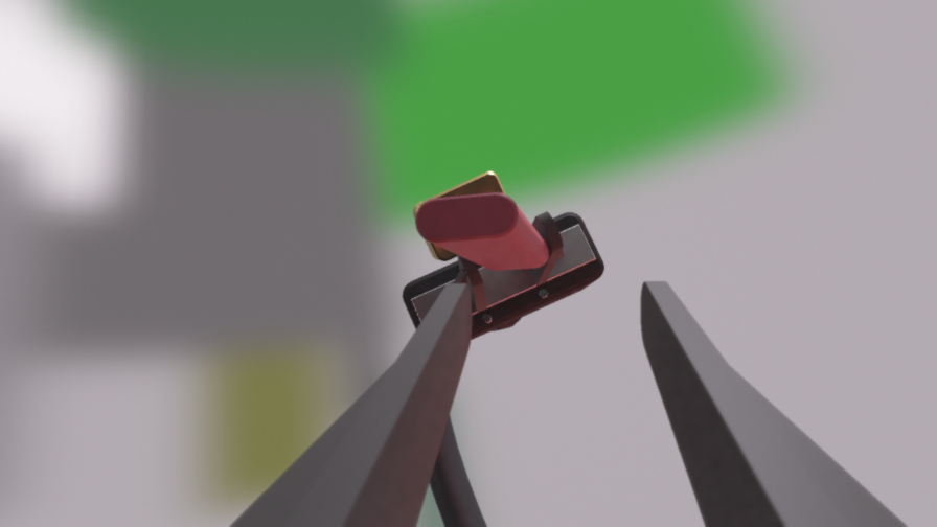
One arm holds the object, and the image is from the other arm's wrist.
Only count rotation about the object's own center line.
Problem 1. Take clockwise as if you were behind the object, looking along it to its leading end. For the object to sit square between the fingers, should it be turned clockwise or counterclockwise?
clockwise

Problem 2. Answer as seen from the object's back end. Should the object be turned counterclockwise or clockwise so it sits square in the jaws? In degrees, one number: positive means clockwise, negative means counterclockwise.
22

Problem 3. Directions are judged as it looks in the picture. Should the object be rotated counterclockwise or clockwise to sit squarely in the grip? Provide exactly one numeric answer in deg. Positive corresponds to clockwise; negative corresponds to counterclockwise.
-22

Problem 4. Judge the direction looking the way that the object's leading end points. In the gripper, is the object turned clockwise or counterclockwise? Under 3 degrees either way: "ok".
counterclockwise
